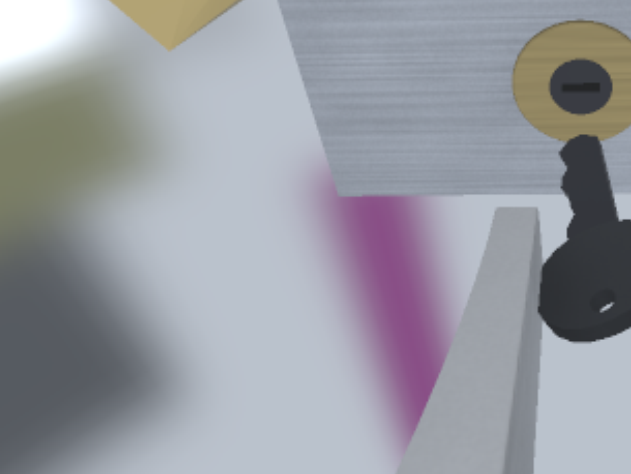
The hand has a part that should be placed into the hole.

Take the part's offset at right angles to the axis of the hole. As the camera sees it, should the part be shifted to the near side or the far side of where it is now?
the far side
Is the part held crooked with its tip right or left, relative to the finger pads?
left
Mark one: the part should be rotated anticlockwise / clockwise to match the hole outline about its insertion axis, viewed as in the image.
clockwise
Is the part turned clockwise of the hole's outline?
No.
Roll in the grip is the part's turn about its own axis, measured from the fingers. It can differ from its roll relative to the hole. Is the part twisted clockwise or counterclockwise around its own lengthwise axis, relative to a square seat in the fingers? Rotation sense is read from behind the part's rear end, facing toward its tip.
counterclockwise
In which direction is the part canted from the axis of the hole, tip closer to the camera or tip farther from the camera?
farther
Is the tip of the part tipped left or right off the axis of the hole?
left
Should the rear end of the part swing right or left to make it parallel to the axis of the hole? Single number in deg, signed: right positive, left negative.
-6
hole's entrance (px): (580, 87)
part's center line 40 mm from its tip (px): (602, 279)
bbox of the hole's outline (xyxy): [561, 82, 600, 92]
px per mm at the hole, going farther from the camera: 3.8
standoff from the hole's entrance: 0.0290 m
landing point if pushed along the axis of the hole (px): (579, 68)
